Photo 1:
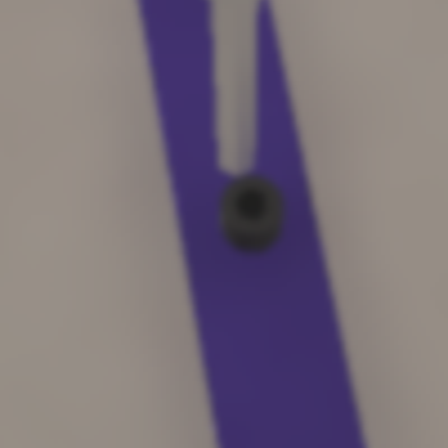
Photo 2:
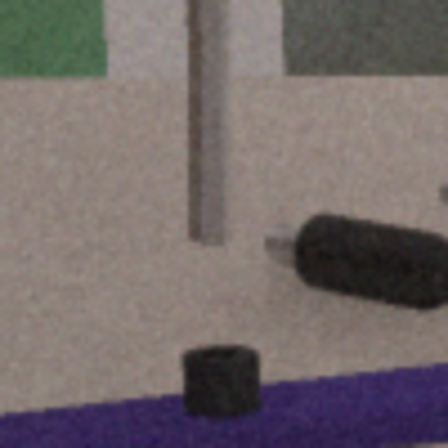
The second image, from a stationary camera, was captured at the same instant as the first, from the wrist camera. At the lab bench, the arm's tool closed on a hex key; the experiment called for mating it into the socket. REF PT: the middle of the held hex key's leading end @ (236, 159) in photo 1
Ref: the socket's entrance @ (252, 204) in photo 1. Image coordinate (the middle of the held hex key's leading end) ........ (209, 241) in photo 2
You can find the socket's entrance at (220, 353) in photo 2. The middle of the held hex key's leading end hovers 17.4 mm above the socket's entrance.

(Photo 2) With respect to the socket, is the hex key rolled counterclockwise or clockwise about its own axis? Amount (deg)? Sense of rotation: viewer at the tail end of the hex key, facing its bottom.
Can't tell exactly from this view: probably between 35° clockwise and 6° clockwise. A closer look or another angle would help.

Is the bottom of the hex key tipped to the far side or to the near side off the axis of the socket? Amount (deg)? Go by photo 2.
0°

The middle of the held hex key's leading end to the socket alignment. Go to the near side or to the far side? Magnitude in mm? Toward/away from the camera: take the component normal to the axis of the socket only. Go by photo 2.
2.7 mm to the near side

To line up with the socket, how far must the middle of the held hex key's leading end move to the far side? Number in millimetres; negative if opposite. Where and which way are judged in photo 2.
-2.7
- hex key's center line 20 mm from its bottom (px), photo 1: (235, 89)
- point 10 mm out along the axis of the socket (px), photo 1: (252, 178)
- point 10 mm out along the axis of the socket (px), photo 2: (217, 291)
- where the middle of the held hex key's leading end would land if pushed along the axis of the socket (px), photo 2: (215, 350)
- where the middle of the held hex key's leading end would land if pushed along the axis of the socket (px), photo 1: (237, 205)
